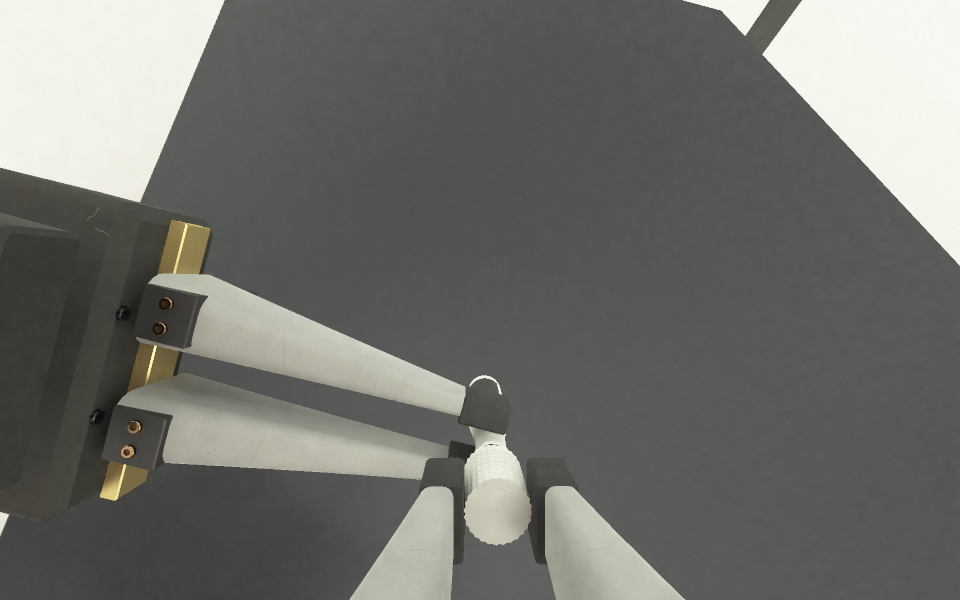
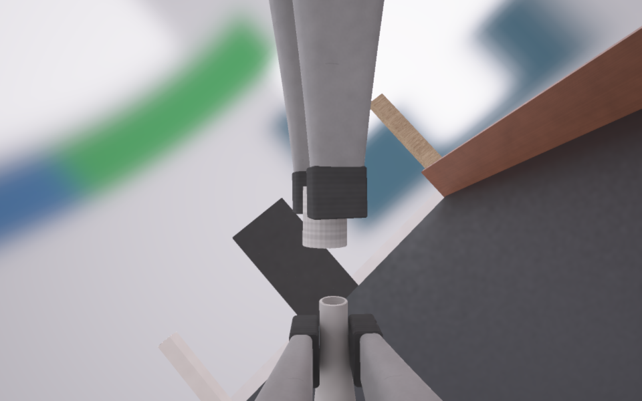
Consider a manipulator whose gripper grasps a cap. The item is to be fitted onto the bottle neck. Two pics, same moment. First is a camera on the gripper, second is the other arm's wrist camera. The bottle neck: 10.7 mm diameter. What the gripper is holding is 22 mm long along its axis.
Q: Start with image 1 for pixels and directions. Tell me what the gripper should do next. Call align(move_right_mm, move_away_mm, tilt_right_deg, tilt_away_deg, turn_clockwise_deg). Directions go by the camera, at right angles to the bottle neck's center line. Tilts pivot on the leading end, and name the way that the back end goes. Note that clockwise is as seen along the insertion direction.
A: align(0.4, 3.4, -1, -2, 0)

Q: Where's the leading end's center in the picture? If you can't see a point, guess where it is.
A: (492, 473)

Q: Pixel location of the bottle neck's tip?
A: (491, 457)

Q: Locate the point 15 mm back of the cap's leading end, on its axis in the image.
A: (496, 498)

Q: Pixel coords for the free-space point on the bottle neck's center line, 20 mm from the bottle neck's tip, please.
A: (494, 482)

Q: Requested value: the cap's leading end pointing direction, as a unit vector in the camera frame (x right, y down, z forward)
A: [-0.03, -0.04, 1.00]

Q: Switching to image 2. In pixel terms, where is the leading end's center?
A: (324, 245)

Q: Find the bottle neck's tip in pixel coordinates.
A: (333, 300)

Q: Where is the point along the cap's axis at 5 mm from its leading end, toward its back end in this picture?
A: (324, 231)

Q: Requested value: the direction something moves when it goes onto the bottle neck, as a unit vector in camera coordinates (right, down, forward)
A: [0.02, 1.00, 0.01]

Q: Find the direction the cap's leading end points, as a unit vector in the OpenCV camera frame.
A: [-0.01, 1.00, -0.02]

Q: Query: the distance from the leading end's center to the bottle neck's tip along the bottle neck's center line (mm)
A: 21.5

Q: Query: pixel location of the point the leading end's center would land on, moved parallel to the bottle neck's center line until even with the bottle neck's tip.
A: (325, 302)

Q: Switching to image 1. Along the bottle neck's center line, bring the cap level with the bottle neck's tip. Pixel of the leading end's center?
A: (489, 447)

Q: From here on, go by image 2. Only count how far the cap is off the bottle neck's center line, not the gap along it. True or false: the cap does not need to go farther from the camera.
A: False

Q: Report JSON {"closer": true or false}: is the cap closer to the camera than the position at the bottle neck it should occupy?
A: {"closer": true}

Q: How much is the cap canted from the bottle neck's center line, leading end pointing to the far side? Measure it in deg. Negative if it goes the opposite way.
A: -2

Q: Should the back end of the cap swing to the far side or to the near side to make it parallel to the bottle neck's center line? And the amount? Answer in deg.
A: 2° to the near side

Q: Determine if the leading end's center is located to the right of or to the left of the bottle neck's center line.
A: left
